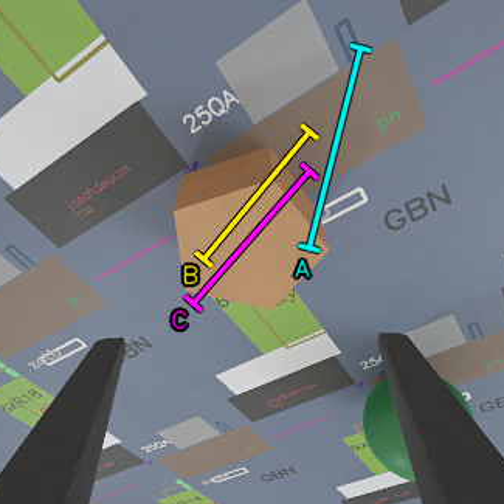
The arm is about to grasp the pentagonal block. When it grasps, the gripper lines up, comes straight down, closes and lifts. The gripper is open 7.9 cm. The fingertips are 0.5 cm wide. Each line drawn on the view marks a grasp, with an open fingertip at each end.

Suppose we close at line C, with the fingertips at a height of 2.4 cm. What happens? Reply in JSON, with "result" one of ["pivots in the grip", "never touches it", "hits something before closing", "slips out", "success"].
{"result": "success"}
